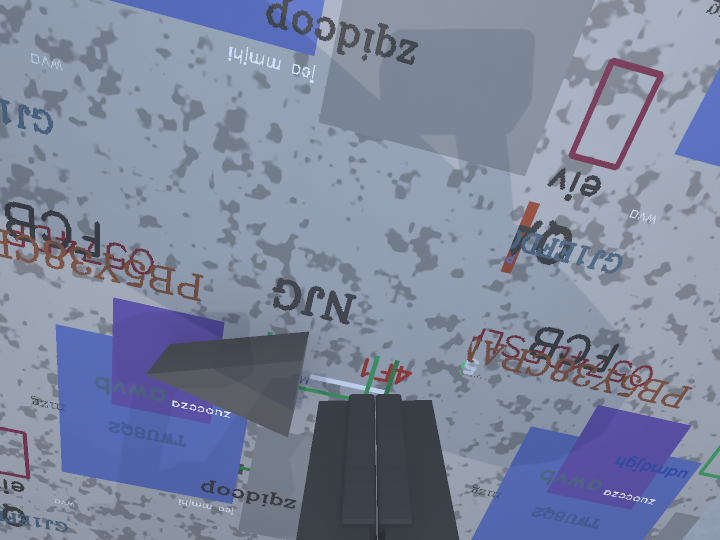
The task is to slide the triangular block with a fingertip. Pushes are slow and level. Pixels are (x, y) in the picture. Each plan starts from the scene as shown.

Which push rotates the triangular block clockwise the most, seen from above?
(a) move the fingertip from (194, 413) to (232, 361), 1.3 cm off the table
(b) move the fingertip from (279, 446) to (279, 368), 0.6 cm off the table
(a)

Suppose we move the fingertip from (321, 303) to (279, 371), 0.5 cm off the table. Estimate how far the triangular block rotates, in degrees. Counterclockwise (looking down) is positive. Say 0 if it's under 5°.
-33

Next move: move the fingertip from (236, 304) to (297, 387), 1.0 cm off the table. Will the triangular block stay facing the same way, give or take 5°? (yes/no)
no
